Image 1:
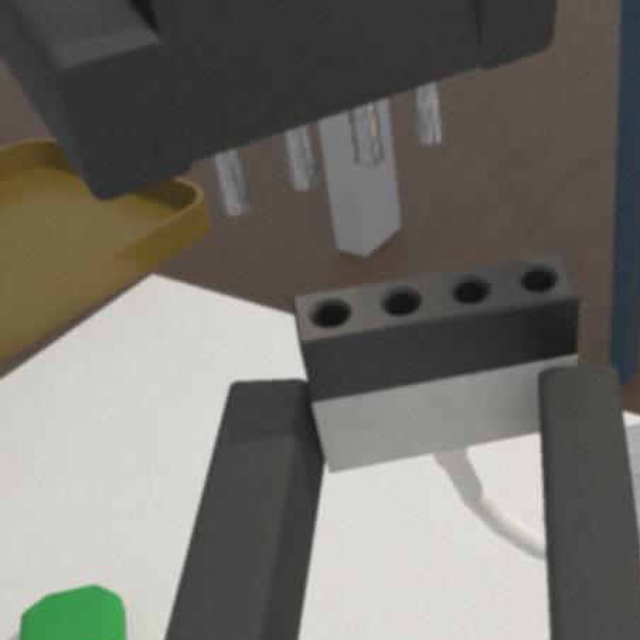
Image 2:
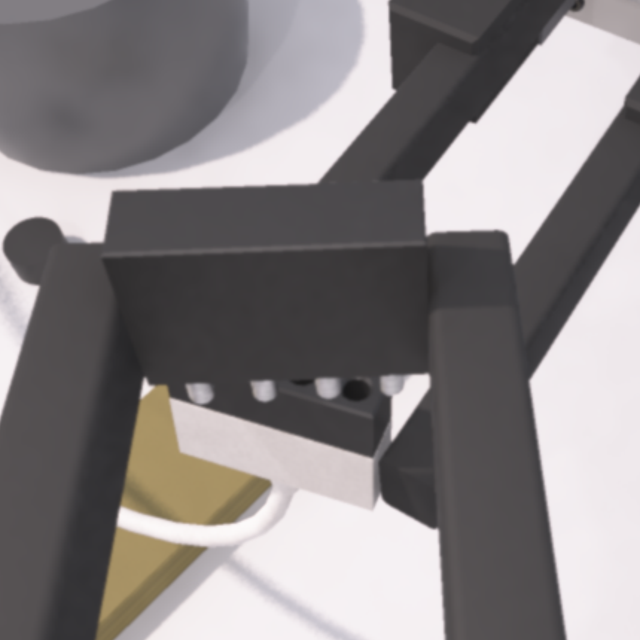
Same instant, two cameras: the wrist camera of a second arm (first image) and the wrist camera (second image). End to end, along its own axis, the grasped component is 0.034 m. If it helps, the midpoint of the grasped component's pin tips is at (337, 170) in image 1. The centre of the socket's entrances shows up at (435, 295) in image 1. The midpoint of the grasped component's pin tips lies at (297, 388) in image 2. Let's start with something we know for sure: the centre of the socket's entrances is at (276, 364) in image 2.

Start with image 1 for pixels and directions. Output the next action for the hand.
Tilt the grasped component's rear end 7 degrees toward the camera, pivoting on its leading end. Twist it 21 degrees clockwise, as seen from its rear end. Move the grasped component 9.0 mm right and 10.0 mm toward the camera. Then guide it straight in.

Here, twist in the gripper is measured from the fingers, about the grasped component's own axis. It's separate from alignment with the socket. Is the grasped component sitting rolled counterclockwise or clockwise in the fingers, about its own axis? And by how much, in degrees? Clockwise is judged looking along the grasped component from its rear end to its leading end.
0 degrees
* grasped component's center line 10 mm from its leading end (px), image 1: (324, 87)
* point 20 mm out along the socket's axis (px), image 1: (422, 151)
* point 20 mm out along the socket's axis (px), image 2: (267, 266)
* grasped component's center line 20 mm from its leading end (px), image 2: (280, 295)
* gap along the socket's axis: 11.0 mm
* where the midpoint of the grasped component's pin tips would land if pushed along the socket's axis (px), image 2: (301, 439)
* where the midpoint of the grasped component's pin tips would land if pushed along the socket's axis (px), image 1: (350, 245)
